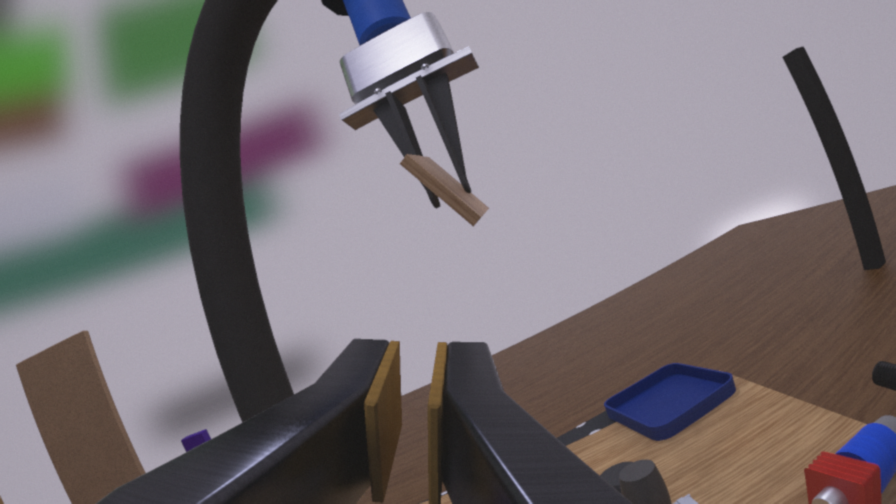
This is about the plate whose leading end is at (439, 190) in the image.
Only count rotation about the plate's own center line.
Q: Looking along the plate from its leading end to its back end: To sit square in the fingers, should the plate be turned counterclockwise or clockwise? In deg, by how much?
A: 25° clockwise

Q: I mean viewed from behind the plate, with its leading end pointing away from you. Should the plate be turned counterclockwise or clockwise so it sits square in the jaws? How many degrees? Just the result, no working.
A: 25° counterclockwise

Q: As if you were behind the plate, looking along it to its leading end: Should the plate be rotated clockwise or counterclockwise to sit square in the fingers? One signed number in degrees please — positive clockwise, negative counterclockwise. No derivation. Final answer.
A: -25
